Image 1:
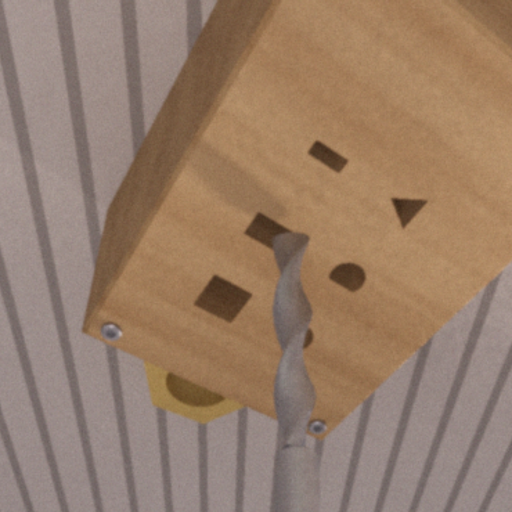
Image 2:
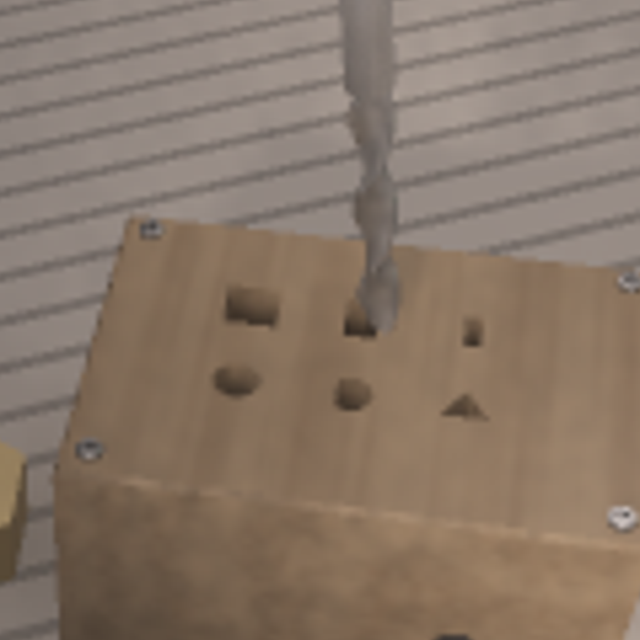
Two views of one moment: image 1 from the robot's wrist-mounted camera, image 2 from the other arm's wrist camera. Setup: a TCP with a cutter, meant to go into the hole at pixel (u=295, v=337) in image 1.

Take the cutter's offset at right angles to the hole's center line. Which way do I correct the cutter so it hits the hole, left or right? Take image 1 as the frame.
right
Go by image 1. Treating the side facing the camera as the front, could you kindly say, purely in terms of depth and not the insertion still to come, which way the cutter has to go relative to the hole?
Toward the back
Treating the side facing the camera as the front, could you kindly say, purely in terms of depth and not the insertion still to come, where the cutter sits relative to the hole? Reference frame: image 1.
In front of it
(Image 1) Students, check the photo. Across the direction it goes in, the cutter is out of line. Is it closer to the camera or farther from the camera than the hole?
Closer
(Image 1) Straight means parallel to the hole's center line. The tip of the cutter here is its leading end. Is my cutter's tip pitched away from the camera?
No.
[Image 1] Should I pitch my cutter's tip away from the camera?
Yes.
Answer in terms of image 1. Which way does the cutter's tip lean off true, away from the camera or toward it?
Toward
